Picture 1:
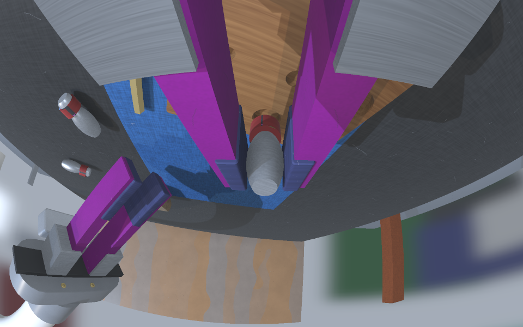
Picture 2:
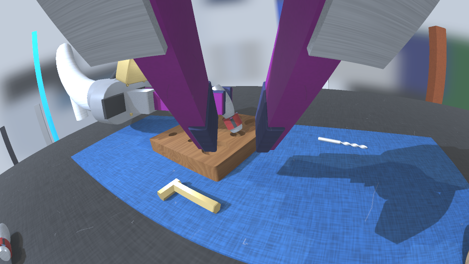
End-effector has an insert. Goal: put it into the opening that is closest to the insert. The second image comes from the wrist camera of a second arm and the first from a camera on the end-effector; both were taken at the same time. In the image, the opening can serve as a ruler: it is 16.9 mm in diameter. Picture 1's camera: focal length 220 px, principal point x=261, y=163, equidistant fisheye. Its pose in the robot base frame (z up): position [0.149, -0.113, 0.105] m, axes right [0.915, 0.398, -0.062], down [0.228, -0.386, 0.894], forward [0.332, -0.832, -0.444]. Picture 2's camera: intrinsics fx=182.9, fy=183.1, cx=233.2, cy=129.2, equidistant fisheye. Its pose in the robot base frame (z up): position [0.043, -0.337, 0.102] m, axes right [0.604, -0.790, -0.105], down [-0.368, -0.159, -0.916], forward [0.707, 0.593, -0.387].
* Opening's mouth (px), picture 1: x=266, y=118
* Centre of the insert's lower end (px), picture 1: x=265, y=123
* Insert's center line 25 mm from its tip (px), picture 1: x=265, y=146
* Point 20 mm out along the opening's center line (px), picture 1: x=264, y=144
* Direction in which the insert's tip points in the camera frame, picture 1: [0.02, -0.66, 0.76]
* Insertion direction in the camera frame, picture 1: [0.06, -0.89, 0.44]
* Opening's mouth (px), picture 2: x=238, y=133
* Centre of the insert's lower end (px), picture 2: x=237, y=130
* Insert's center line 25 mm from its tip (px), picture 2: x=227, y=110
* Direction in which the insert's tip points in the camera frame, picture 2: [0.46, 0.86, 0.22]
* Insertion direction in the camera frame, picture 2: [0.11, 0.92, 0.39]
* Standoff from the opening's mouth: 4 mm
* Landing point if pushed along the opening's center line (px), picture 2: x=237, y=133
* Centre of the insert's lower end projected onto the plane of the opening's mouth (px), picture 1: x=265, y=118

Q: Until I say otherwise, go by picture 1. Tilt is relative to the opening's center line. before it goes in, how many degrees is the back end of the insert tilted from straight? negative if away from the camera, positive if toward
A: +23°

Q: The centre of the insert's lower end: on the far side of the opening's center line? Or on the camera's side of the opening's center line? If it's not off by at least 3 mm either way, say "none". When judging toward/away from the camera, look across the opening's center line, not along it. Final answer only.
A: none
